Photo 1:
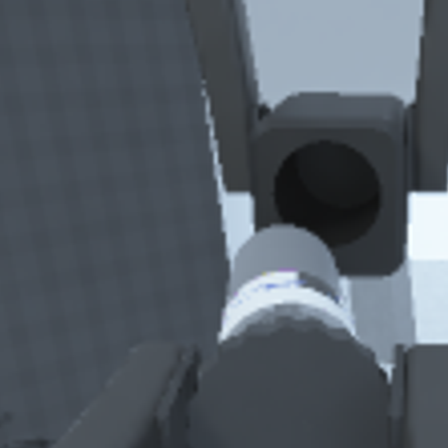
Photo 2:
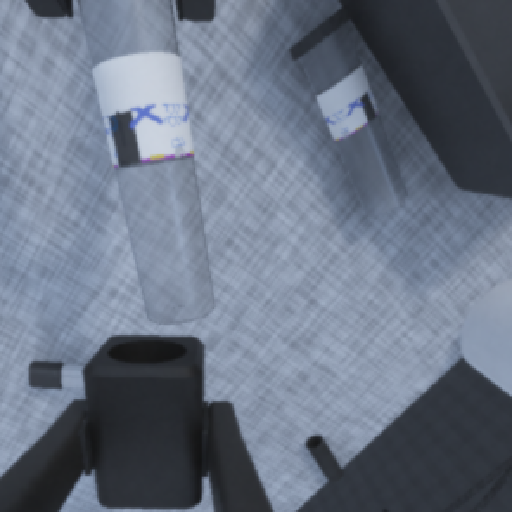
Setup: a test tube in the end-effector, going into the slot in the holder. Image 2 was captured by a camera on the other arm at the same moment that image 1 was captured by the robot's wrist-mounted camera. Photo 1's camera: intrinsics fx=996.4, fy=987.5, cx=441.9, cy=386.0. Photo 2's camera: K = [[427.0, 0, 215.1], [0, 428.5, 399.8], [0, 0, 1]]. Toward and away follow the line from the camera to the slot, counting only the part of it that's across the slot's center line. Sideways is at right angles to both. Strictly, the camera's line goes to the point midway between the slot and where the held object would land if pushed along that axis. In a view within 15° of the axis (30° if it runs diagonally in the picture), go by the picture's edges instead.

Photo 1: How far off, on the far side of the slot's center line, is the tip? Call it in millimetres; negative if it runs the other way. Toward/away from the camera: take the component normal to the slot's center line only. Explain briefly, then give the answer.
Photo 1: tip at (284, 276), slot at (327, 195)
Photo 2: tip at (181, 314), slot at (147, 350)
Let g be the gap along the axis, d the offset away from photo 1's camera, and s the offset to the right in photo 1
s ≈ -0.9 mm
In photo 1 it looks 19.3 mm out along the axis: 0.24 g + 0.97 d + 0.01 s = 19.3
In photo 2 it looks 11.2 mm out along the axis: 0.95 g + 0.24 d + 0.18 s = 11.2
Solving: g = 7.4 mm, d = 18.1 mm
Answer: +18.1

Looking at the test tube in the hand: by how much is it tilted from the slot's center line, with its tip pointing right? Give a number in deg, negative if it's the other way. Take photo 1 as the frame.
-6

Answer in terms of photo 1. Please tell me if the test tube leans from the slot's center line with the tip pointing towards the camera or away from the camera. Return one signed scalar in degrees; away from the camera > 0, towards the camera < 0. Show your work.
Tip at (284, 276)
50 mm back along its center line: (288, 346)
If it were straight, that would be at (241, 365)
The difference has a component of 35.1 px towards the camera
At about 5.61 px/mm, that's 35.1 / 5.61 = 6.3 mm
Its rear end leans asin(6.3 / 50) = 7° that way, so its tip points away from the camera
Answer: +7
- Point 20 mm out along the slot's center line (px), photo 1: (317, 217)
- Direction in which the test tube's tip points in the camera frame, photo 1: [-0.16, -0.33, 0.93]
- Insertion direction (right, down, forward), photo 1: [-0.01, -0.39, 0.92]
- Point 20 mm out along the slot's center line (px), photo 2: (144, 279)
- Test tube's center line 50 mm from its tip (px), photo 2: (148, 129)
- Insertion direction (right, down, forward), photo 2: [-0.02, 0.91, 0.41]
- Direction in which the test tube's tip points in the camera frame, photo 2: [0.14, 0.88, 0.46]
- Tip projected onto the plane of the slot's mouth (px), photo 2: (182, 336)
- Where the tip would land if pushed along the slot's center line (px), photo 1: (288, 266)
